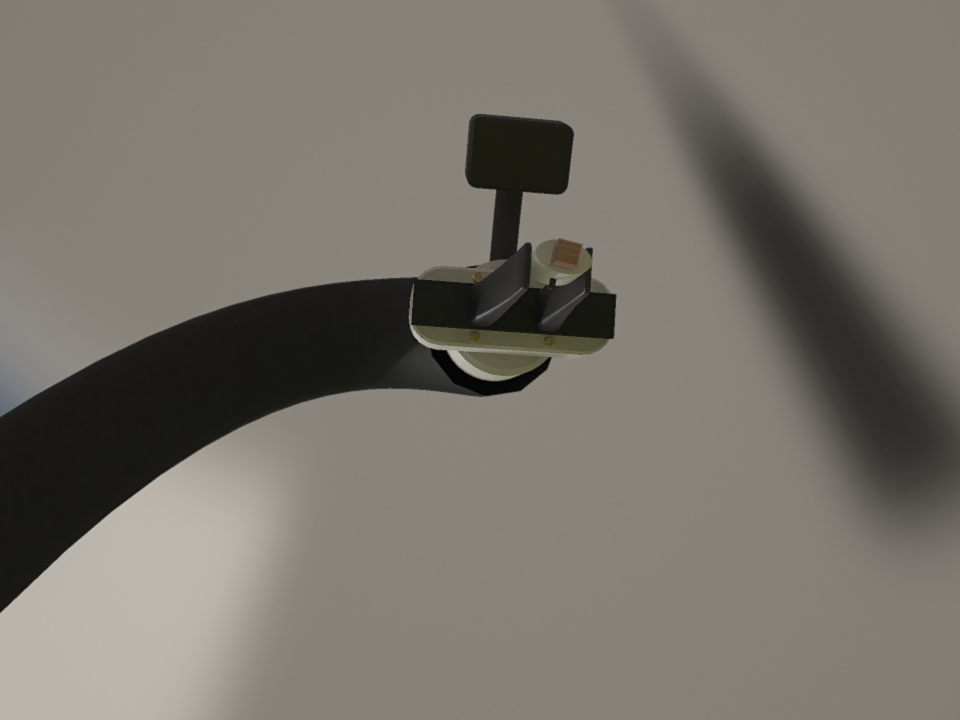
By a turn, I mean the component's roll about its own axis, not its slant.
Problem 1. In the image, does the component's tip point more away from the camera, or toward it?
toward

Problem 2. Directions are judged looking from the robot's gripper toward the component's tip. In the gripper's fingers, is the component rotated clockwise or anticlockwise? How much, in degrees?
9° anticlockwise
